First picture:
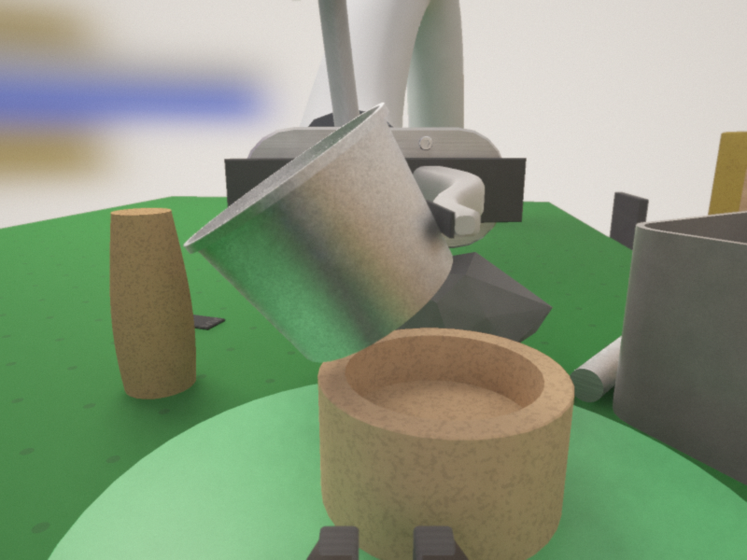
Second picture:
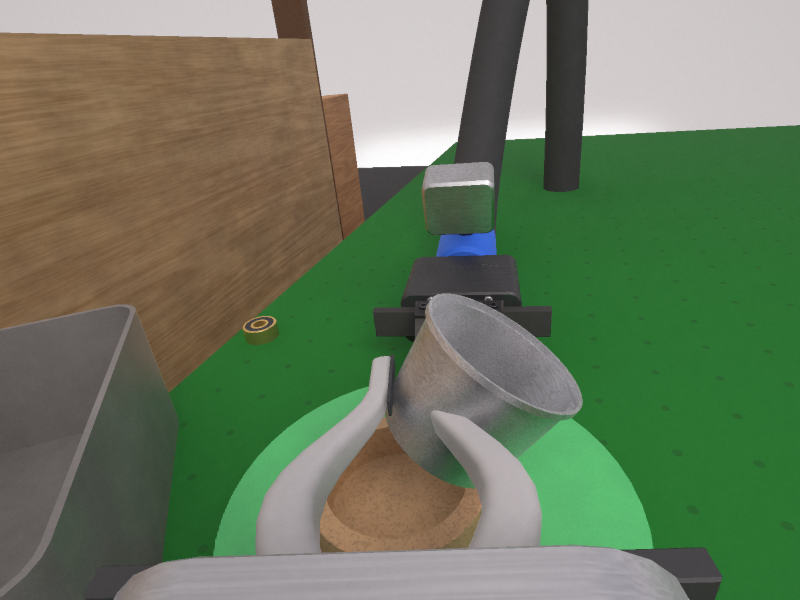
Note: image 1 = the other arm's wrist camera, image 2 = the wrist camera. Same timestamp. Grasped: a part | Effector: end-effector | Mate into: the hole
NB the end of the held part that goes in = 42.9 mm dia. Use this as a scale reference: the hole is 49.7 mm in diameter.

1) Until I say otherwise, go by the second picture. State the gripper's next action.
Swing the part's back end 34° to the left, pivoting on its leading end. Move the part 17.1 mm to the left. Then guide it straight in.
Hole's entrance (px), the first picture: [442, 370]
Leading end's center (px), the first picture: [375, 300]
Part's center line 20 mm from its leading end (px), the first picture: [327, 233]
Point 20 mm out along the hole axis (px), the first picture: [445, 295]
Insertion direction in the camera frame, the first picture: [0.00, 0.97, 0.25]
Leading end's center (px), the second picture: [441, 431]
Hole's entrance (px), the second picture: [395, 474]
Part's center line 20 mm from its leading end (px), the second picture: [475, 387]
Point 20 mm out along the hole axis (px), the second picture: [389, 431]
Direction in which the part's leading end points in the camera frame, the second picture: [-0.48, 0.79, 0.39]
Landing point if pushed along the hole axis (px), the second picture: [445, 473]
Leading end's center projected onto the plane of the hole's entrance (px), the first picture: [375, 373]
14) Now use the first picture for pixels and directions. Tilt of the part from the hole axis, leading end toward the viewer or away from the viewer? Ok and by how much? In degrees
10° away
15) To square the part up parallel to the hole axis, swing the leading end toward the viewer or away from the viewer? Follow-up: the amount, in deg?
10° toward
